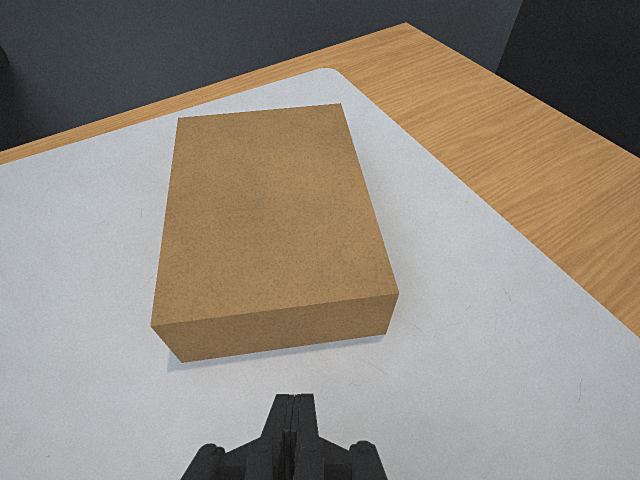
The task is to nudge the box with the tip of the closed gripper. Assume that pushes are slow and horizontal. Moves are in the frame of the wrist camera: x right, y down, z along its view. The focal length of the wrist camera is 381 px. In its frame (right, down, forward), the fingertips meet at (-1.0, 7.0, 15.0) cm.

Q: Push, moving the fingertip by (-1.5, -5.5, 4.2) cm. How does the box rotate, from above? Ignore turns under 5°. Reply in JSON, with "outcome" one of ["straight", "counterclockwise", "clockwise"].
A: {"outcome": "straight"}

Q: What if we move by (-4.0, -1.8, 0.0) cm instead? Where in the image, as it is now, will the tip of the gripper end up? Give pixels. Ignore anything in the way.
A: (193, 372)
